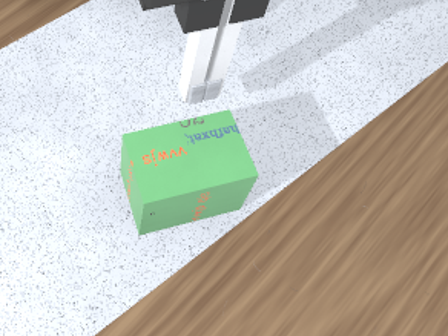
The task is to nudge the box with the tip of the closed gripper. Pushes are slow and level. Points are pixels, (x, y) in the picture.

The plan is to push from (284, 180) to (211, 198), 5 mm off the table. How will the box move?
It slides, and turns clockwise by about 10° (seen from above).
